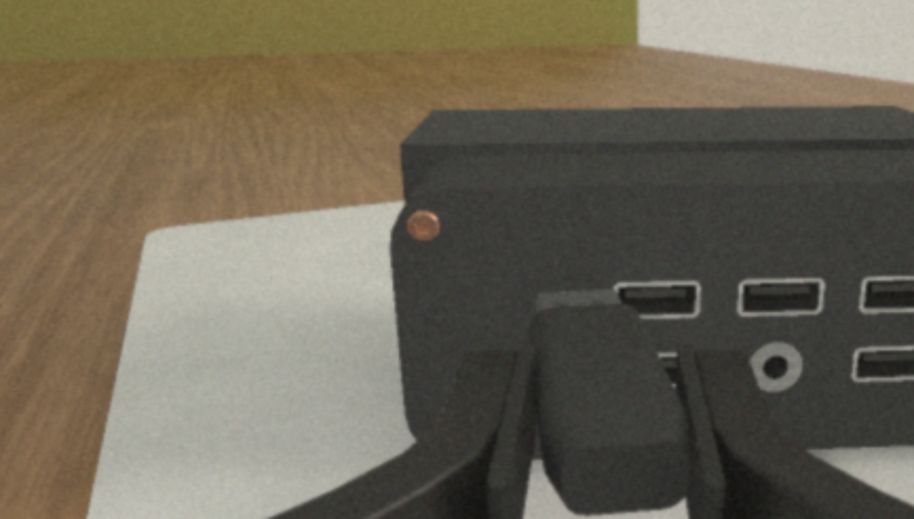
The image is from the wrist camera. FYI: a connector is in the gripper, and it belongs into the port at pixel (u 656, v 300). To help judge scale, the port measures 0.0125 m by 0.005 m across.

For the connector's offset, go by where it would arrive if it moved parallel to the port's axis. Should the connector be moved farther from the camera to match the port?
Yes
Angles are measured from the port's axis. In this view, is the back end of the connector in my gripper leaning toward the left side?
No
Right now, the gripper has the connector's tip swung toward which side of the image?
Left
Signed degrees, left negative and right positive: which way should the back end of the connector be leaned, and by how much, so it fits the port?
-4°
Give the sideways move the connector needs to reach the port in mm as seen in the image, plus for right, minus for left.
+12.3 mm
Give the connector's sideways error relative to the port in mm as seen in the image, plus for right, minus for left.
-12.3 mm
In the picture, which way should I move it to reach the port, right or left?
right
